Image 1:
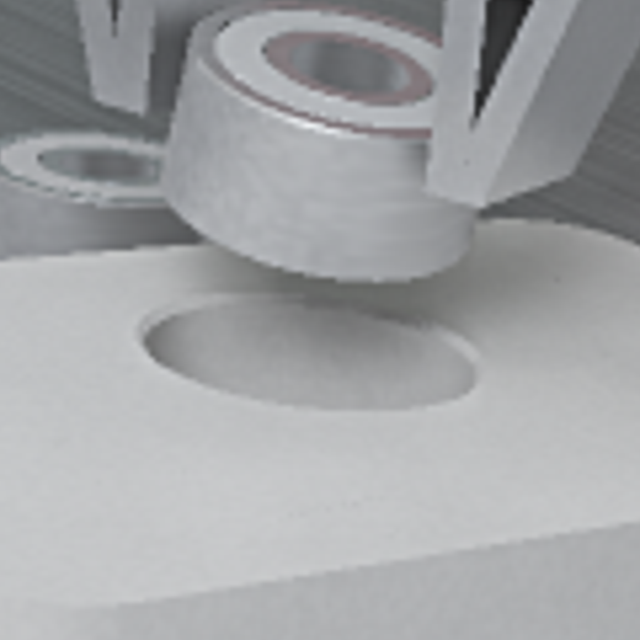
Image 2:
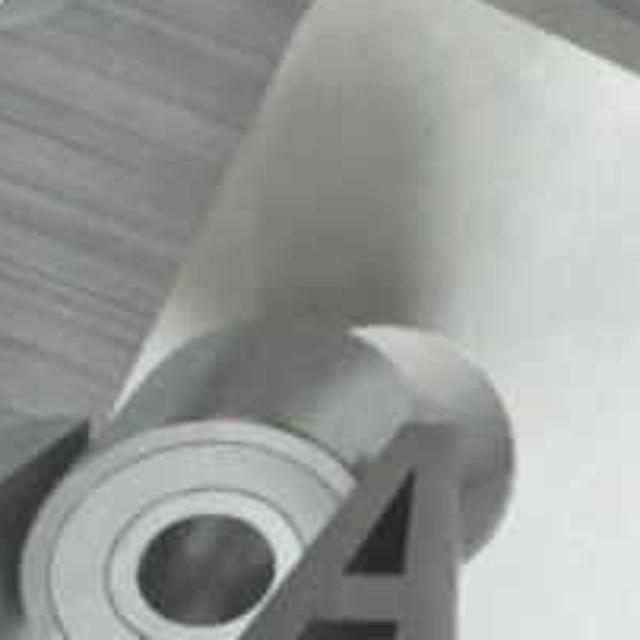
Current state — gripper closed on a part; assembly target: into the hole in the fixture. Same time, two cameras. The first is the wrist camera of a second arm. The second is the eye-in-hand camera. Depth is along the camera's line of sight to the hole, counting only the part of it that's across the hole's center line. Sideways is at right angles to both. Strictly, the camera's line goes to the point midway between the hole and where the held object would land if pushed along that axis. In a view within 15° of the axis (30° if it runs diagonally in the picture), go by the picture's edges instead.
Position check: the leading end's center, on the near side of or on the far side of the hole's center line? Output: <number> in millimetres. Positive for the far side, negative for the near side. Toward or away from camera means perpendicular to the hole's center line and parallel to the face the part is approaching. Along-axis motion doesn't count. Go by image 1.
8.3
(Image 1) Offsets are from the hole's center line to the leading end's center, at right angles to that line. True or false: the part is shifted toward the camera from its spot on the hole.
False
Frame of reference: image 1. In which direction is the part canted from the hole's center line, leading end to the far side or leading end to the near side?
far side
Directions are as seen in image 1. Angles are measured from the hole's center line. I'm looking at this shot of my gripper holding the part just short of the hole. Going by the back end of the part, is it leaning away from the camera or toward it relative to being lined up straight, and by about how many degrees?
Toward the camera, 9.2°
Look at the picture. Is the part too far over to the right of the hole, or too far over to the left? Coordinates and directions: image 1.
left
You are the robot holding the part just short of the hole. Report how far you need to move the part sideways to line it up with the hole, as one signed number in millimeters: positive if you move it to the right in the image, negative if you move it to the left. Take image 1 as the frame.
+1.1 mm
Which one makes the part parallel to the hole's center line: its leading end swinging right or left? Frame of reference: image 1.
right
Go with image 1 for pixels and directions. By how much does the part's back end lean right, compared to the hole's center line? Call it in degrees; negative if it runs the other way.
5.2
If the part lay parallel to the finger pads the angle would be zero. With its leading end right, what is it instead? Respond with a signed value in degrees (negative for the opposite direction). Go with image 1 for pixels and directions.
-9.0
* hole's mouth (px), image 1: (312, 349)
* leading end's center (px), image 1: (317, 203)
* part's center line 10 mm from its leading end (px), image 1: (345, 85)
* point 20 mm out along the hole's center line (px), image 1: (347, 88)
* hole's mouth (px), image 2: (379, 458)
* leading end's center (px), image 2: (273, 449)
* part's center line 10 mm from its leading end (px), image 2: (217, 552)
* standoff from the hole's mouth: 8.7 mm
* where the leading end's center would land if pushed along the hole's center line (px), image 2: (327, 388)
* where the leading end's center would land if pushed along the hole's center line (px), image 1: (303, 313)
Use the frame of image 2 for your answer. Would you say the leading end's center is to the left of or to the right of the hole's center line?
left
